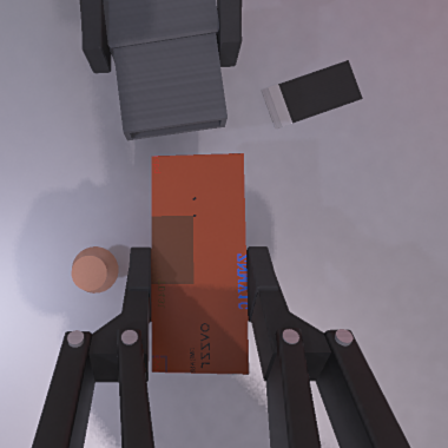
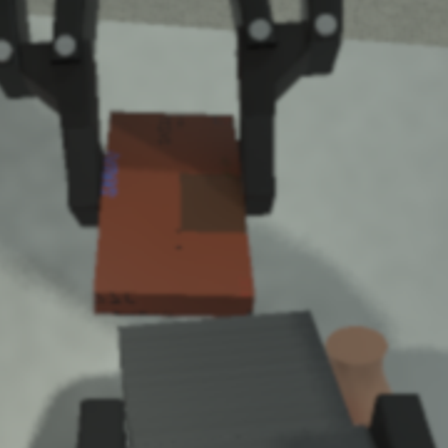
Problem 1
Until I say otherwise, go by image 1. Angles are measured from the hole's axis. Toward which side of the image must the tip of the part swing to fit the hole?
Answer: Left

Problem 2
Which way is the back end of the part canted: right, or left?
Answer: It's canted left.

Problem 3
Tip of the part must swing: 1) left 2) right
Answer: 1

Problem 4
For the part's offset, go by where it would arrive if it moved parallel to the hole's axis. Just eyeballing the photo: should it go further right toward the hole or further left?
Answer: It should go further left.

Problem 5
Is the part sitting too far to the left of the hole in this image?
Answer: No
